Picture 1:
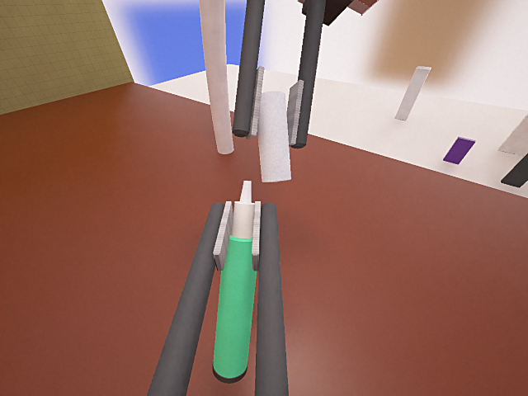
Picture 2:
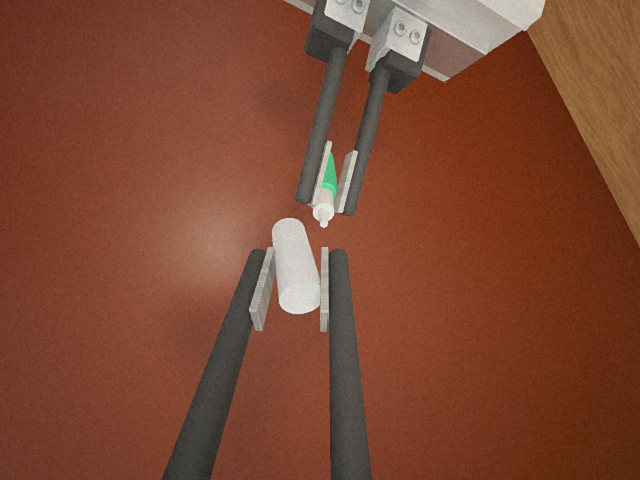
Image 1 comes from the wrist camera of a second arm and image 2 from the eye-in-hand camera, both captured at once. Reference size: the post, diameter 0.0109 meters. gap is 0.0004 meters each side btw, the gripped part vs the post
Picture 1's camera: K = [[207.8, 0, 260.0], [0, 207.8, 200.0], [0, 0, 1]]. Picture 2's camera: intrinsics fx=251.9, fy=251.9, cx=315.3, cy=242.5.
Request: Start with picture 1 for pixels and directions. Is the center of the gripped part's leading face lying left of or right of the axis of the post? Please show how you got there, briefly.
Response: Leading end at (276, 180), post at (247, 180)
Gap along the axis ≈ 1.5 mm
Pushed straight on, it lands at (276, 183)
Its miss has a component of 28.8 px right
Scale that way ≈ 2.11 px/mm
Offset = 28.8 / 2.11 = 13.6 mm
Answer: Right

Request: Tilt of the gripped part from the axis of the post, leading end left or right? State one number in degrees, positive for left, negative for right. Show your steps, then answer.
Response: Leading end at (276, 180)
30 mm back along its center line: (271, 117)
If it were straight, that would be at (283, 118)
The difference has a component of 11.9 px left
At about 2.1 px/mm, that's 11.9 / 2.1 = 5.7 mm
Its rear end leans asin(5.7 / 30) = 11° that way, so its leading end points right
Answer: -11

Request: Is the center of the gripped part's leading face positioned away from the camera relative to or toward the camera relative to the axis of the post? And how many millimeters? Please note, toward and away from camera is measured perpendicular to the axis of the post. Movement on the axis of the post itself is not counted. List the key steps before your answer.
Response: Picture 1: leading end at (276, 180), post at (247, 180)
Picture 2: leading end at (288, 231), post at (323, 224)
Let g be the gap along the axis, d the offset away from picture 1's camera, and s the offset to the right in picture 1
s ≈ 13.6 mm
In picture 1 it looks 1.5 mm out along the axis: 1.0 g - 0.01 d = 1.5
In picture 2 it looks 2.8 mm out along the axis: 0.53 g + 0.79 d - 0.32 s = 2.8
Solving: g = 1.6 mm, d = 8.0 mm
Answer: Away, 8.0 mm

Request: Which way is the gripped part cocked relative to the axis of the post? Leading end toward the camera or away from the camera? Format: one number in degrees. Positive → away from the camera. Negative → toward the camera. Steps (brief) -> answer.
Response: Leading end at (276, 180)
30 mm back along its center line: (271, 117)
If it were straight, that would be at (283, 118)
The difference has a component of 1.6 px toward the camera
At about 0.69 px/mm, that's 1.6 / 0.69 = 2.3 mm
Its rear end leans asin(2.3 / 30) = 4° that way, so its leading end points away from the camera
Answer: 4
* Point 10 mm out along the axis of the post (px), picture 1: (249, 158)
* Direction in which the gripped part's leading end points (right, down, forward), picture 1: [0.09, 0.98, 0.15]
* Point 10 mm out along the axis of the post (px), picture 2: (324, 237)
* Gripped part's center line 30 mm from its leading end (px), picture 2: (298, 278)
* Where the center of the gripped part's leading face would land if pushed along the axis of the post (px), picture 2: (288, 229)

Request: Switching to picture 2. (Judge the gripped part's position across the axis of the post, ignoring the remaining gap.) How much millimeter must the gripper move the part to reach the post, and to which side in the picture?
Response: 15.2 mm to the right

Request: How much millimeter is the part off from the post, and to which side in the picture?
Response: 15.2 mm to the left
